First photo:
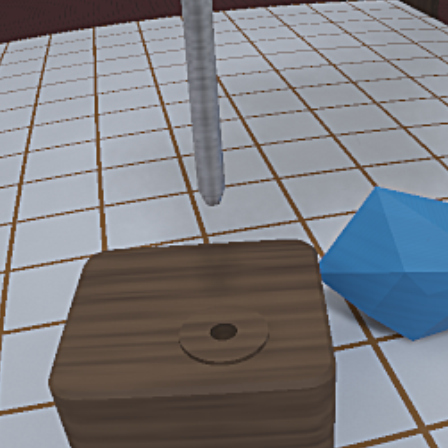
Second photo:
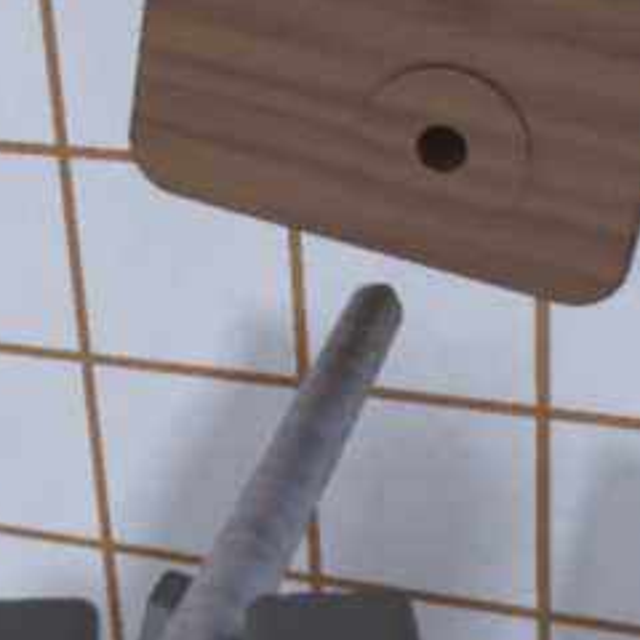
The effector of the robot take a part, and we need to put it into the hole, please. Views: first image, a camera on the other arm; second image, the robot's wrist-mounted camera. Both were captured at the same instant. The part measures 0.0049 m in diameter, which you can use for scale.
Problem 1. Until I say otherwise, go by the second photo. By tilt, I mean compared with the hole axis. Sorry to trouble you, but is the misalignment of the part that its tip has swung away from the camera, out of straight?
Yes
